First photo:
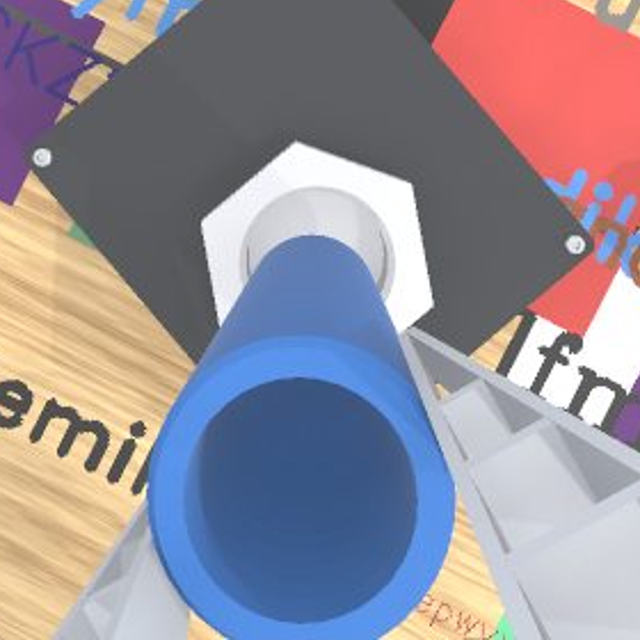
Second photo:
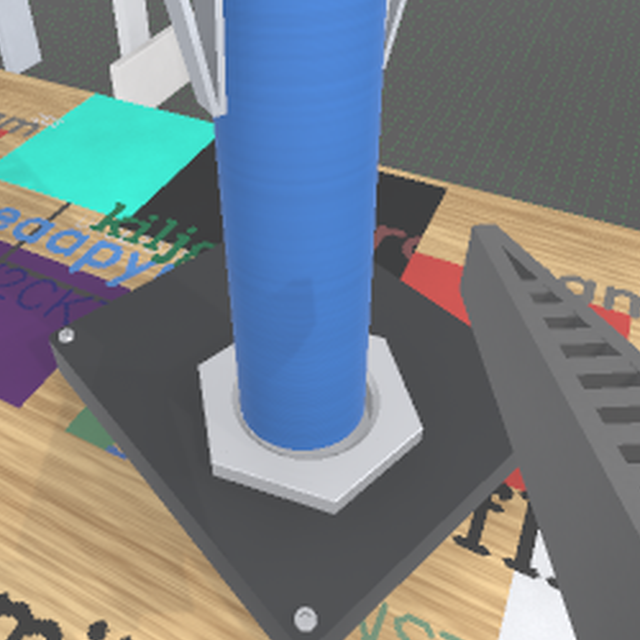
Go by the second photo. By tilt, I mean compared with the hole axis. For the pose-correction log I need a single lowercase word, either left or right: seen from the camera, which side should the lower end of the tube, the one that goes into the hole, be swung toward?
left

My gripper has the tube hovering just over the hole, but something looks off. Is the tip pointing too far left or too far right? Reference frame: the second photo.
Too far right.

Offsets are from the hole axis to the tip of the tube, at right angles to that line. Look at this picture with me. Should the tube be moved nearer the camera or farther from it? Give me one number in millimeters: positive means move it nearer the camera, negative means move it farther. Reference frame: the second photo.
-8 mm

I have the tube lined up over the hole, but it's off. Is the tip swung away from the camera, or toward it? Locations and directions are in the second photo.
Toward the camera.

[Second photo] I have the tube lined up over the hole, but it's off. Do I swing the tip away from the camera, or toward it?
Away from the camera.

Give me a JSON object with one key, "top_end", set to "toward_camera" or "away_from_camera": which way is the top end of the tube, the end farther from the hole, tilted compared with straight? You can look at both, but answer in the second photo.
{"top_end": "away_from_camera"}
